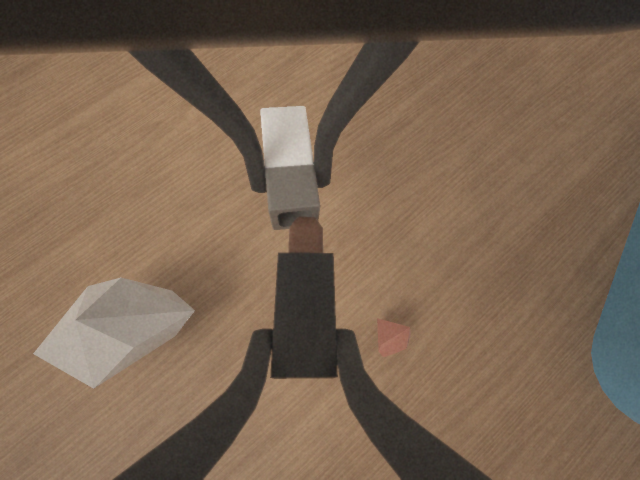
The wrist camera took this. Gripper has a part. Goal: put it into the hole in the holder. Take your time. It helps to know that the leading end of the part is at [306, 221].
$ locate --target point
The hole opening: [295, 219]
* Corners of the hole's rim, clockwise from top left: [276, 213], [312, 209], [311, 224], [279, 227]
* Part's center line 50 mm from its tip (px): [304, 370]
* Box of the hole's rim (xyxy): [276, 209, 312, 227]
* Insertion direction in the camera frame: [-0.13, -0.93, 0.35]
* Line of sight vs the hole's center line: 65 degrees
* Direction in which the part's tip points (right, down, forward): [-0.01, -0.89, 0.45]

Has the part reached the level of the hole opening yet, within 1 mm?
Yes
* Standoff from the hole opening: 0.9 mm
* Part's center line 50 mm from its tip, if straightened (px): [325, 368]

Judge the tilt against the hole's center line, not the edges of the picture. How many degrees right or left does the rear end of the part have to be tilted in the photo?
7° right.

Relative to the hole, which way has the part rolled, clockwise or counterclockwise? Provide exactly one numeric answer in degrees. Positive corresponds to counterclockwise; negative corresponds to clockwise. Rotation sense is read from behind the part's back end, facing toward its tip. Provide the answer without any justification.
0

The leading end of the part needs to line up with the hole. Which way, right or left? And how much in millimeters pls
Left, 3.9 mm

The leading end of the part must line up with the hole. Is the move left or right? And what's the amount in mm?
Left, 3.9 mm

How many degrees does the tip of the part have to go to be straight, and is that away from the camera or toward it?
6°, toward the camera

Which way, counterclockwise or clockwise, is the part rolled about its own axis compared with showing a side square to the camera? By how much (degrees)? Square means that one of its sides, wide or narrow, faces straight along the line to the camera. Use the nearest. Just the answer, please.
0 degrees
